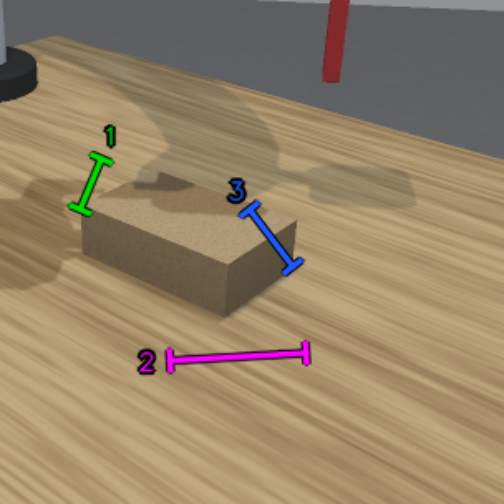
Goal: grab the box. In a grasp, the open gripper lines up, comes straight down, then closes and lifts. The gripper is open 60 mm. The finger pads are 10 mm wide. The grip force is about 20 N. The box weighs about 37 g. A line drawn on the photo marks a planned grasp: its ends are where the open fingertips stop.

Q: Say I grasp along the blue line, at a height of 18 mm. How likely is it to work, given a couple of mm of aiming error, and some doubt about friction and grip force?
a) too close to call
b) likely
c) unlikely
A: c
